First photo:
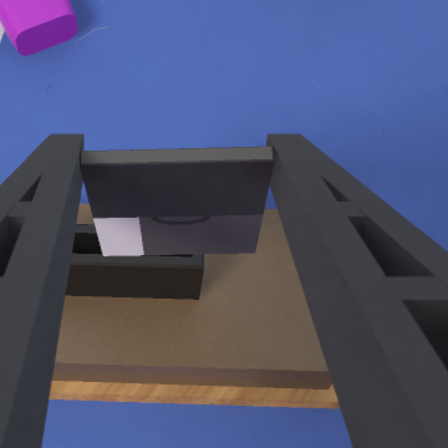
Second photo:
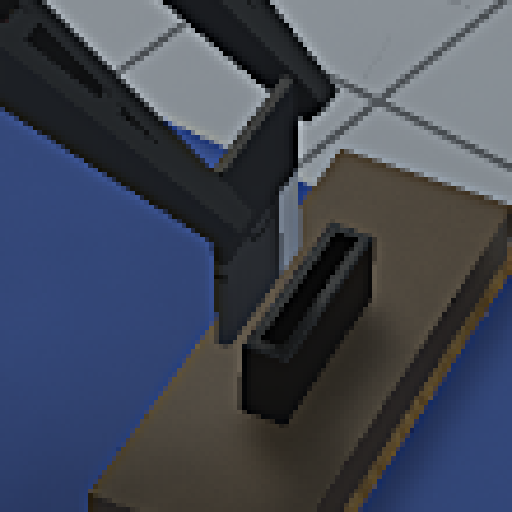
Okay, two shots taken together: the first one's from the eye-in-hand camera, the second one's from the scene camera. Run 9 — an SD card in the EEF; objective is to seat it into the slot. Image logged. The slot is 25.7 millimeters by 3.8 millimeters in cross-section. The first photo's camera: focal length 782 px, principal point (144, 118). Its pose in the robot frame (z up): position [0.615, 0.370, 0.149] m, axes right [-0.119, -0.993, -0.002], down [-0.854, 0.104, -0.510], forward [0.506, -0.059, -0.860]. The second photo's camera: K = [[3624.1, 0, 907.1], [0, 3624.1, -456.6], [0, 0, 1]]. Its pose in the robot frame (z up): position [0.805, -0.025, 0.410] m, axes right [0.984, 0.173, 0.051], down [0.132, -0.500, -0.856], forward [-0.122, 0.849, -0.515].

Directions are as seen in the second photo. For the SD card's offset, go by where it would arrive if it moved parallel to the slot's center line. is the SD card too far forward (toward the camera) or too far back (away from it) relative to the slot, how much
too far forward, 7.9 mm

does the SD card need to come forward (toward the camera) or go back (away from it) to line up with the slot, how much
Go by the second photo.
back, 7.9 mm

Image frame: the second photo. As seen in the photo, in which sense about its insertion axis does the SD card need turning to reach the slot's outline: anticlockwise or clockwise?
clockwise

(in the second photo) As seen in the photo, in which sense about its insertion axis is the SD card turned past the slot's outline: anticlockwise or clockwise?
anticlockwise

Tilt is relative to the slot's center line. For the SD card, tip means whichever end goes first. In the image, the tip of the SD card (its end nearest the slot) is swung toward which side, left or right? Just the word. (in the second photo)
right

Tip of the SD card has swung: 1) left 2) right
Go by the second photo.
2
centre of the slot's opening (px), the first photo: (116, 244)
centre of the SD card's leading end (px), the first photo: (178, 248)
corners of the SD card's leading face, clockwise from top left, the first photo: (103, 244), (254, 241), (255, 253), (103, 256)
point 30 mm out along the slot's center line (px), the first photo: (109, 147)
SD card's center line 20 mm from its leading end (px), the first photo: (177, 196)
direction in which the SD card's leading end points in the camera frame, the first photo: [0.05, 0.50, 0.86]
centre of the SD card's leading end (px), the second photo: (259, 296)
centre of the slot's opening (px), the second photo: (309, 288)
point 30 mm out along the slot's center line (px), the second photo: (317, 140)
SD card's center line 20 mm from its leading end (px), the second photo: (255, 189)
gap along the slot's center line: 6.0 mm
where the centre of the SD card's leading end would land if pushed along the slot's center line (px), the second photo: (257, 325)
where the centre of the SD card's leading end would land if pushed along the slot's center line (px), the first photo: (177, 264)

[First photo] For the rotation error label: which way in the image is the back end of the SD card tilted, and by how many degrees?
Left, 3°

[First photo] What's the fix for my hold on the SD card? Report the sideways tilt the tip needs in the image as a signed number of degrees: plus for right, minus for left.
-3°
